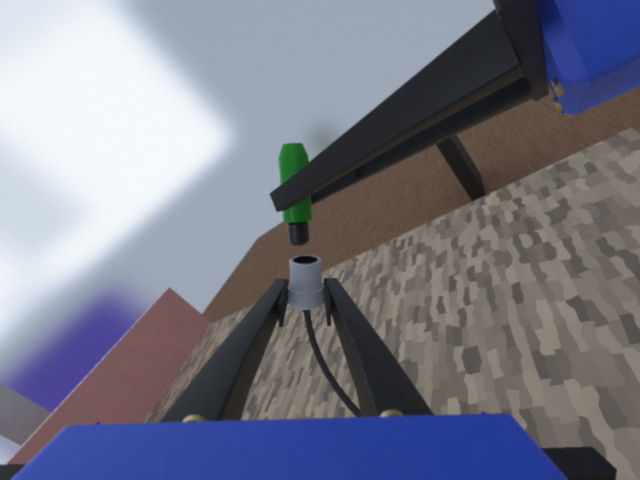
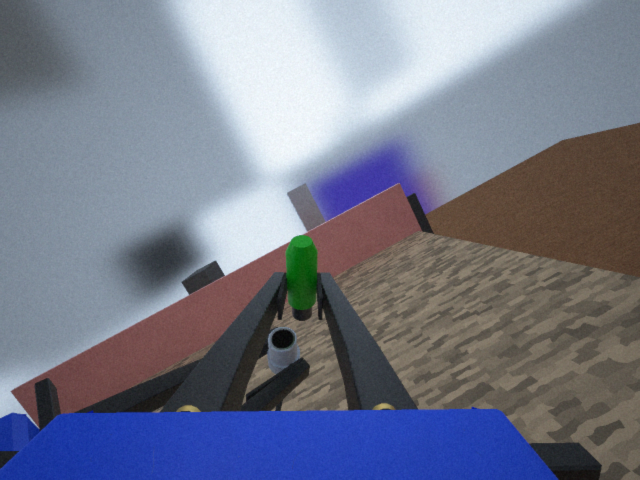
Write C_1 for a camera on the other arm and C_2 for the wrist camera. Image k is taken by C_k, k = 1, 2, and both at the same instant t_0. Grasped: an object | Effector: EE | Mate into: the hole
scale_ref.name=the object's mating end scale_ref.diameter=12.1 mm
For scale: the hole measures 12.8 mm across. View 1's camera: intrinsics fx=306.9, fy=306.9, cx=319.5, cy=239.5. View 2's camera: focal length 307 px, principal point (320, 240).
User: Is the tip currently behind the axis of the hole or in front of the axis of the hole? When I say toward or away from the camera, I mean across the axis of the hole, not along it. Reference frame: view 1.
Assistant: behind

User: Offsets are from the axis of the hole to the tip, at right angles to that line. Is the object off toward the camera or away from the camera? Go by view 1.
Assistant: away from the camera

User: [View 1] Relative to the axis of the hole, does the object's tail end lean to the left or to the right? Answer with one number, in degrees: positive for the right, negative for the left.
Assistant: -3

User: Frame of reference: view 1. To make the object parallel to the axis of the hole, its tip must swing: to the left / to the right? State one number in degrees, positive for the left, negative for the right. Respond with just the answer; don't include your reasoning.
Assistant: 3

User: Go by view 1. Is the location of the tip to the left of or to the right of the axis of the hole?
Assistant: left

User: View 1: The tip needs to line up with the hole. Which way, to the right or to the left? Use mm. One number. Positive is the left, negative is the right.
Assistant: -3.3

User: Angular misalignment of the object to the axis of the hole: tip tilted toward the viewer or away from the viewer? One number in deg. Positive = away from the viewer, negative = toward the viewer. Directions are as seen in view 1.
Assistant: -2

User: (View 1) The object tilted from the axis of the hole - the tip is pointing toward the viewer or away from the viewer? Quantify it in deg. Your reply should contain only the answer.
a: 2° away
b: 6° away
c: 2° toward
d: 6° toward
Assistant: c
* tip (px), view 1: (299, 243)
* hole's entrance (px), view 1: (305, 259)
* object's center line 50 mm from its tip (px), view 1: (293, 154)
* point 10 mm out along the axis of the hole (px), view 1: (305, 241)
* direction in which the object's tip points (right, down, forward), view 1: [0.05, 0.97, 0.23]
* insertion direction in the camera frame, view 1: [0.00, 0.97, 0.26]
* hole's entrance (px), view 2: (282, 338)
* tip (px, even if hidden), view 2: (302, 315)
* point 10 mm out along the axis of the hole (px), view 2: (281, 328)
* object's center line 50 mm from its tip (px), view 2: (301, 249)
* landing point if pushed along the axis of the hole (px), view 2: (302, 319)
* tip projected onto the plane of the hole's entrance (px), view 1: (299, 250)

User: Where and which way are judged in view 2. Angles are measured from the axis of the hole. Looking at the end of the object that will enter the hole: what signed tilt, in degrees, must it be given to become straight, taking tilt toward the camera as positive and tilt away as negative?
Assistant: -3°

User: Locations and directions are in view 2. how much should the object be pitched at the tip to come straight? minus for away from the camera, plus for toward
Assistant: -3°
